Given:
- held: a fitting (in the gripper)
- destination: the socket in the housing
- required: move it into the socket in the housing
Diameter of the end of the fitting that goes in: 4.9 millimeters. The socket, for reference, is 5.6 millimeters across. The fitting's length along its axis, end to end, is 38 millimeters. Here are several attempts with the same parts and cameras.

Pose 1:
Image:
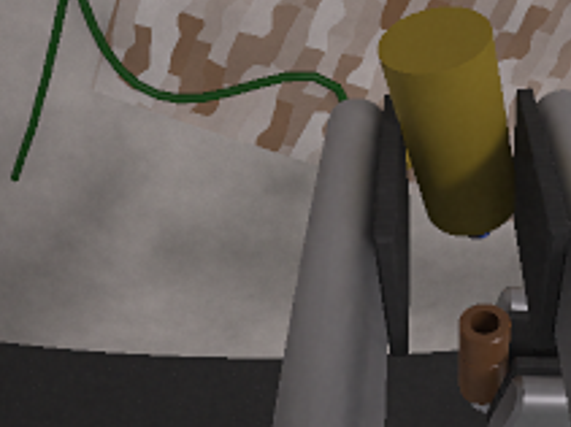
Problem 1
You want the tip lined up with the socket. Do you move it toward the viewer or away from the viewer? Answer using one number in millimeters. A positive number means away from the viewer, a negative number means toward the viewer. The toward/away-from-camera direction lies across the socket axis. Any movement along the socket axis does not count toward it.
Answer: -2.7

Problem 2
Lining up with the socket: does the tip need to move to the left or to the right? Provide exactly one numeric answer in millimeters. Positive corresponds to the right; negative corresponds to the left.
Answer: 1.5

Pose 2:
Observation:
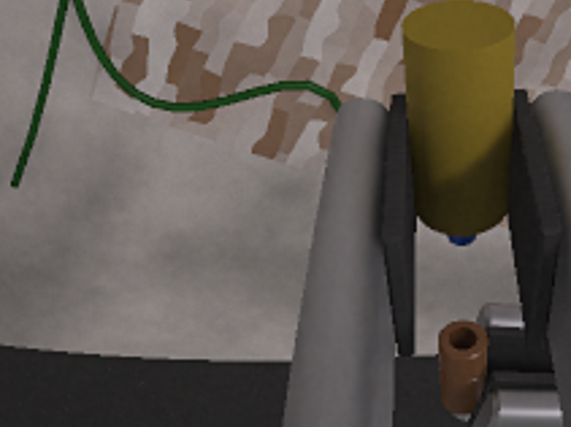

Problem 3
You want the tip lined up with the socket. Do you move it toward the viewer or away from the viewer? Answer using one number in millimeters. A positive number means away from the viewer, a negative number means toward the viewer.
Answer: 0.0

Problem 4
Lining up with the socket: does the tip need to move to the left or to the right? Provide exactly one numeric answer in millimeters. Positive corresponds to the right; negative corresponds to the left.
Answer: 0.0

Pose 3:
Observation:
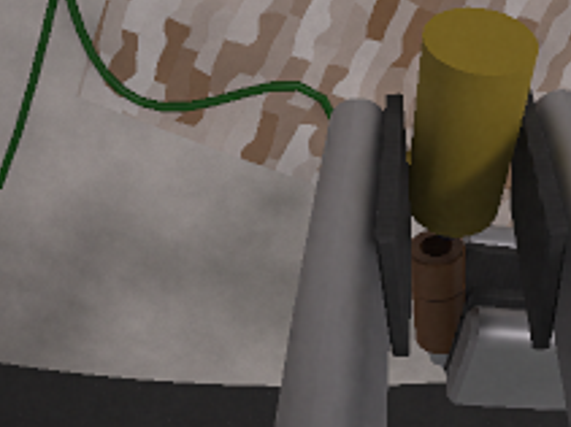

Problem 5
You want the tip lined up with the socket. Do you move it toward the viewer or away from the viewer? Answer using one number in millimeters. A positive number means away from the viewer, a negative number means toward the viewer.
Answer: -0.1

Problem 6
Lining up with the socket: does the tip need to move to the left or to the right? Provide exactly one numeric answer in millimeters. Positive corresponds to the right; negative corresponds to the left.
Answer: -2.1

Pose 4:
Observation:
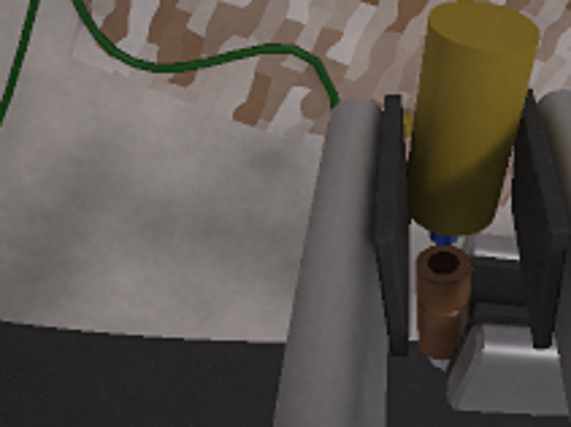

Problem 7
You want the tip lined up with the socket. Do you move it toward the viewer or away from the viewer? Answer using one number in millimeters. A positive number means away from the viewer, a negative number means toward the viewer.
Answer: 1.2

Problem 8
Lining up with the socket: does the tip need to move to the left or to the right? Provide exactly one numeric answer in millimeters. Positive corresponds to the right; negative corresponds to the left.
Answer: 0.1
